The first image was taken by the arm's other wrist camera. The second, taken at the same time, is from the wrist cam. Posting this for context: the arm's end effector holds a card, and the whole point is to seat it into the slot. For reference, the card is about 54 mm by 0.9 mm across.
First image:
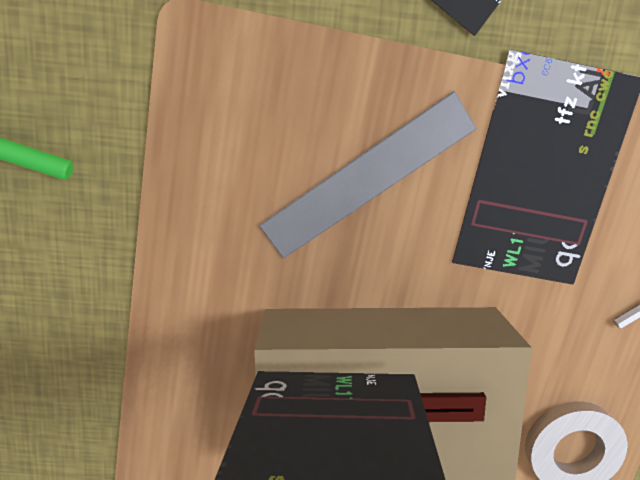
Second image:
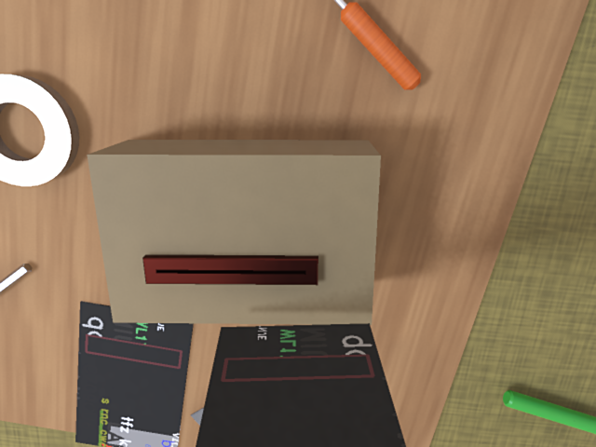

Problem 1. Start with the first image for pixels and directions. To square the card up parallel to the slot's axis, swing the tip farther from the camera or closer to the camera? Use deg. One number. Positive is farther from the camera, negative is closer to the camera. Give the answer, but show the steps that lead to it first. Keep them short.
If it were straight, the card would be seen about 31° from end-on
It's seen about 26° from end-on
Its rear end leans 31 - 26 = 5° closer to the camera, so its tip points farther from the camera
Final answer: -5
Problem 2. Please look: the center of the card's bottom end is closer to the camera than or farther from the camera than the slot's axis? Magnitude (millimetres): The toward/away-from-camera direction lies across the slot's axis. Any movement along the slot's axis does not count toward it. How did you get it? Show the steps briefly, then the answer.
The first image: tip at (335,373), slot at (399,410)
The second image: tip at (295,325), slot at (230,272)
Let g be the gap along the axis, d the offset away from the first image's camera, and s the offset to the right in the first image
s ≈ -20.0 mm
In the first image it looks -16.7 mm out along the axis: 0.58 g + 0.81 d + 0.07 s = -16.7
In the second image it looks 9.5 mm out along the axis: 0.45 g - 0.75 d + 0.49 s = 9.5
Solving: g = 5.2 mm, d = -22.6 mm
Final answer: 22.6 mm closer
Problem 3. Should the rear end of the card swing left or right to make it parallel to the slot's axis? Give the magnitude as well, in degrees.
3° right
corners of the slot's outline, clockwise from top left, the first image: (327,409), (471,408), (471,411), (327,413)
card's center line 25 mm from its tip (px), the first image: (333,412)
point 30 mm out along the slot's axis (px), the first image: (415,469)
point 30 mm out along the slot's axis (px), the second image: (213,313)
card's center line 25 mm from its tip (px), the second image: (297,373)
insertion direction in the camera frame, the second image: [0.02, -0.32, 0.95]
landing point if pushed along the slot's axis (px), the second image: (296,318)
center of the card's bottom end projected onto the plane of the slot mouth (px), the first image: (335,365)
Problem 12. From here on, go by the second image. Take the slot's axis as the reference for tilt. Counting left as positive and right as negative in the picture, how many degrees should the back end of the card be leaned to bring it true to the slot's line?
4°
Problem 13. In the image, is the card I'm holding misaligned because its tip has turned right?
No
